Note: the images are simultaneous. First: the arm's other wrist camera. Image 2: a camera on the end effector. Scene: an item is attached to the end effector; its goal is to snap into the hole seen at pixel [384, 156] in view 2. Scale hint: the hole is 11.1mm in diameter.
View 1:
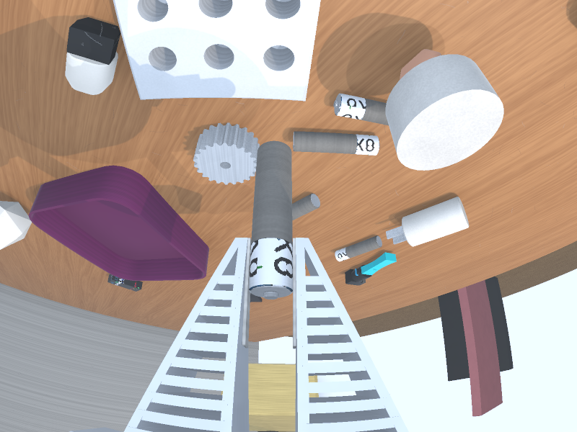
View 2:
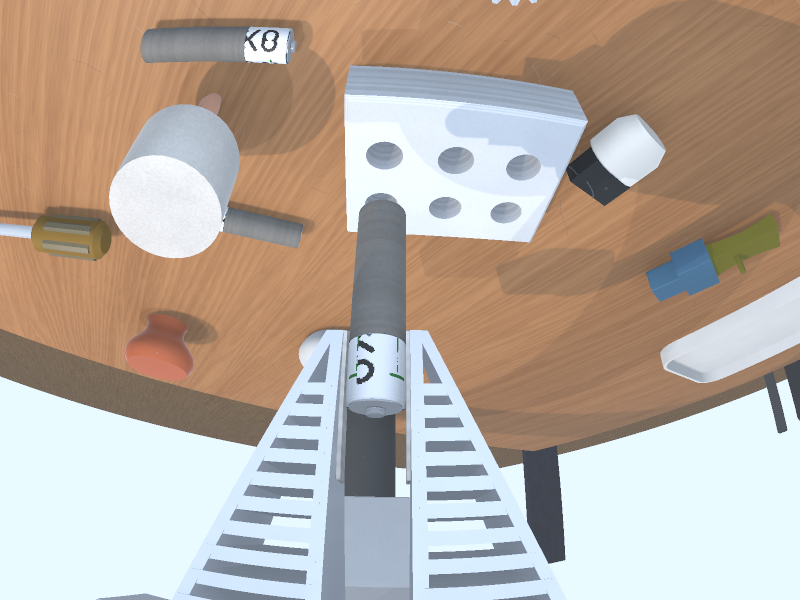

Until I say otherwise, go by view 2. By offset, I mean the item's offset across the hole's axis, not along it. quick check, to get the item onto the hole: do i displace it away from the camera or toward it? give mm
away from the camera, 12.5 mm
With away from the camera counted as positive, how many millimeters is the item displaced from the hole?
-12.5 mm
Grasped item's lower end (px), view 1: (274, 151)
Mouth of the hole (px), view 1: (278, 58)
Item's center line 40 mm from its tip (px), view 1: (271, 276)
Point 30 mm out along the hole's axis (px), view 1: (276, 111)
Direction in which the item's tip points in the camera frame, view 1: [-0.01, -0.87, 0.50]
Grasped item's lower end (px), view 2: (382, 214)
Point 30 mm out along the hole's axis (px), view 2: (381, 233)
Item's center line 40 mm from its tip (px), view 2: (376, 386)
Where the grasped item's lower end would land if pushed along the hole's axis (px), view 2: (386, 122)
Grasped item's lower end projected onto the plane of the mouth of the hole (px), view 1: (277, 85)
